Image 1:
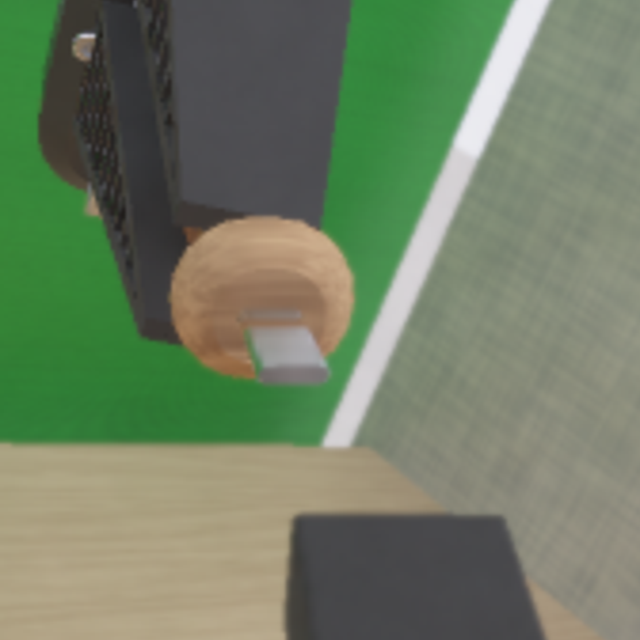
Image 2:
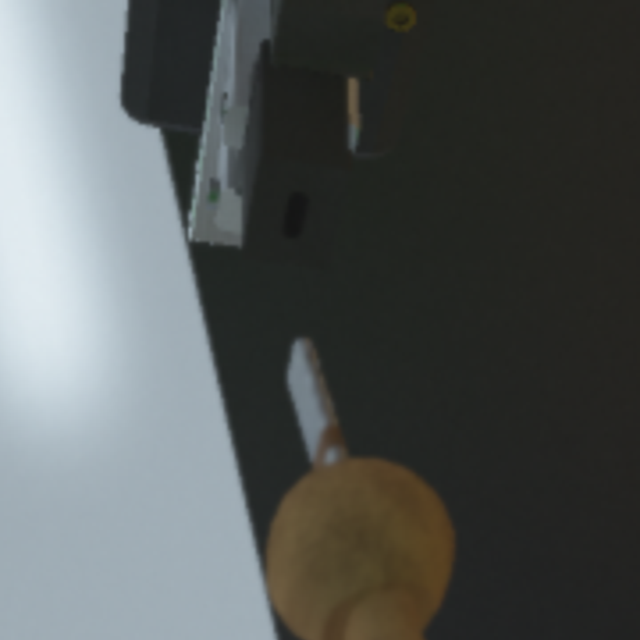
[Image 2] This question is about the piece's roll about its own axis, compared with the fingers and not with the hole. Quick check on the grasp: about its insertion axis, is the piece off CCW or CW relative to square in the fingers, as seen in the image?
CW
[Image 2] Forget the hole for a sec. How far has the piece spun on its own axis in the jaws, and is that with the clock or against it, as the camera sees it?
12.6 degrees with the clock
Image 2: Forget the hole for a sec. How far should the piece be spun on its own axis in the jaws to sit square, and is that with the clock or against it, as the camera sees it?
12.6 degrees against the clock
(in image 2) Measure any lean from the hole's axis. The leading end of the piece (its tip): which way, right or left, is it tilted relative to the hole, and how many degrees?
Left, 12.1°
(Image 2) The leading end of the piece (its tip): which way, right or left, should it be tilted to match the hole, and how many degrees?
Right, 12.1°
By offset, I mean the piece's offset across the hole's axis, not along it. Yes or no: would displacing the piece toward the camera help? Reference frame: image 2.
No
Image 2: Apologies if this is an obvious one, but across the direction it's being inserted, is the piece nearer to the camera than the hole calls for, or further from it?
nearer
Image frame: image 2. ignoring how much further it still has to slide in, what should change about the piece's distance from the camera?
make it farther
